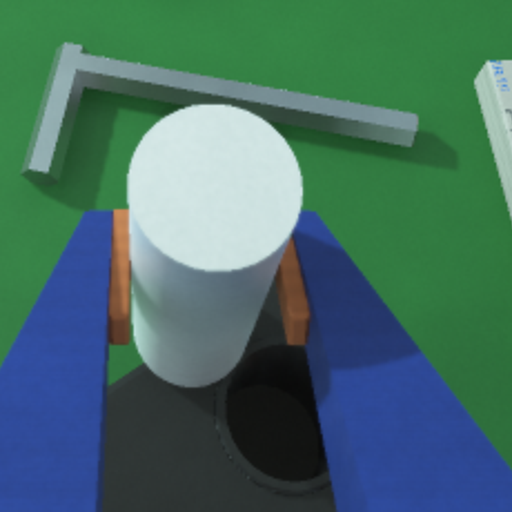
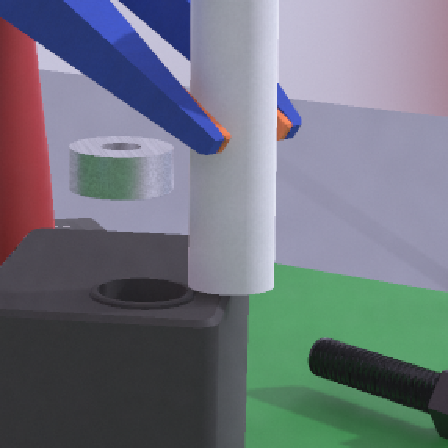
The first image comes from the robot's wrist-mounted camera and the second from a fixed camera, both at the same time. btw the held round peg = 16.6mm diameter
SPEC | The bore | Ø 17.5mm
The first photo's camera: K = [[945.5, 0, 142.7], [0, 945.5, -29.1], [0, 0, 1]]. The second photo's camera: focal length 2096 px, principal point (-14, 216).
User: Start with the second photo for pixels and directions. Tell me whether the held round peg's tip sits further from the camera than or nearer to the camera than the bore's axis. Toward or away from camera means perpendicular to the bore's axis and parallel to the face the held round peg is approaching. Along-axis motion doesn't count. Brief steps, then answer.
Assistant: The second photo: bottom at (230, 285), bore at (142, 289)
The first photo: bottom at (190, 325), bore at (288, 410)
Let g be the gap along the axis, d the offset away from the second photo's camera, and s the offset to the right in the second photo
s ≈ 17.0 mm
In the second photo it looks 1.2 mm out along the axis: 0.96 g + 0.27 d - 0.01 s = 1.2
In the first photo it looks -0.3 mm out along the axis: 0.24 g - 0.96 d + 0.15 s = -0.3
Solving: g = 0.6 mm, d = 3.1 mm
=> Further
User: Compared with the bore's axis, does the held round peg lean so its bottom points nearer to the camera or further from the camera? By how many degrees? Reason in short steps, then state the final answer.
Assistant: Bottom at (230, 285)
50 mm back along its center line: (234, 27)
If it were straight, that would be at (237, 28)
The difference has a component of 1.3 px further from the camera
At about 0.77 px/mm, that's 1.3 / 0.77 = 1.7 mm
Its tail end leans asin(1.7 / 50) = 2° that way, so its bottom points nearer to the camera
=> 2° nearer
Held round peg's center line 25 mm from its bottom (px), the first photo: (199, 276)
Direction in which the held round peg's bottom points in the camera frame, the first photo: [0.00, 0.55, 0.83]
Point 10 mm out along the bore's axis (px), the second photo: (142, 239)
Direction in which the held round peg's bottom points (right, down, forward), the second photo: [0.01, 0.98, 0.20]
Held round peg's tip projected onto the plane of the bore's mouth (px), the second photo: (230, 287)
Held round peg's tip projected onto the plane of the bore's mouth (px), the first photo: (190, 326)
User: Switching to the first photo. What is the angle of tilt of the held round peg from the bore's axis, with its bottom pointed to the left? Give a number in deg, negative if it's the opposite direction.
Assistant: -1
